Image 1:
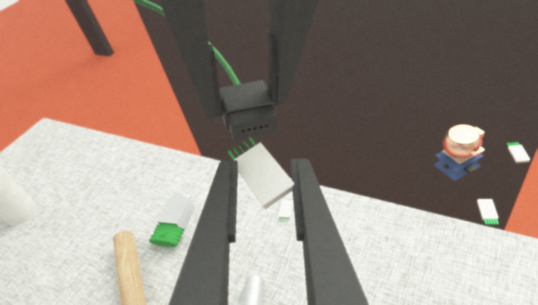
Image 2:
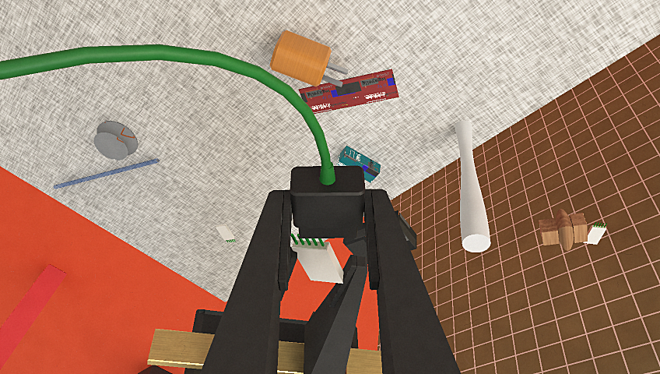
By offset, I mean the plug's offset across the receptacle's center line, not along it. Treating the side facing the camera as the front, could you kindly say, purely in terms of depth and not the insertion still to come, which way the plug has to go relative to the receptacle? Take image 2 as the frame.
Toward the front

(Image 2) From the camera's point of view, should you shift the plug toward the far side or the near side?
The near side

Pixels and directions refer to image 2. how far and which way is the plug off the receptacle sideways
8.1 mm left

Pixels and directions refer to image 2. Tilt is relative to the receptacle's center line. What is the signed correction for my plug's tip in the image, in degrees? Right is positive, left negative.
15°
